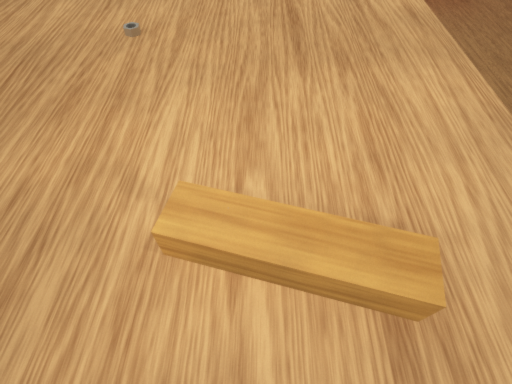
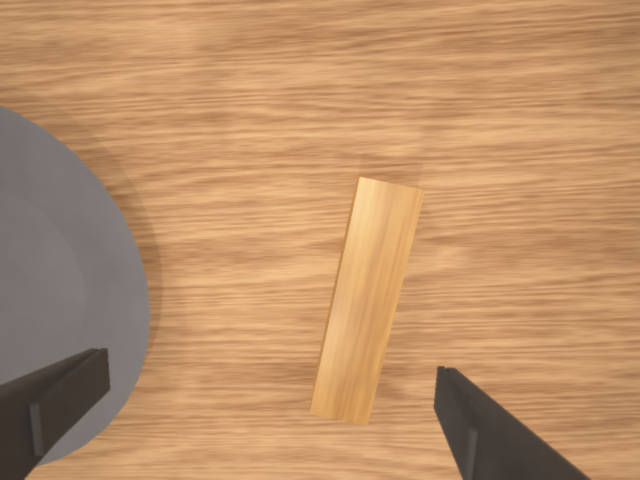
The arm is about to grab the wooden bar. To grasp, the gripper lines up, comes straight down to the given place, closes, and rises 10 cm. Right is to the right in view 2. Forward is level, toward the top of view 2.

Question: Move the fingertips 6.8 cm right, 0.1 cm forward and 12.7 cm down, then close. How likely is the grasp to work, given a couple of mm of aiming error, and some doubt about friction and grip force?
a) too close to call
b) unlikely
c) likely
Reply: a

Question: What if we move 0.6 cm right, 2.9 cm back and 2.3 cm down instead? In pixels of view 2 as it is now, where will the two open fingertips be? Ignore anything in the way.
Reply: (169, 411) and (431, 426)

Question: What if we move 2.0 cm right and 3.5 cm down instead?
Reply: (215, 323) and (466, 335)
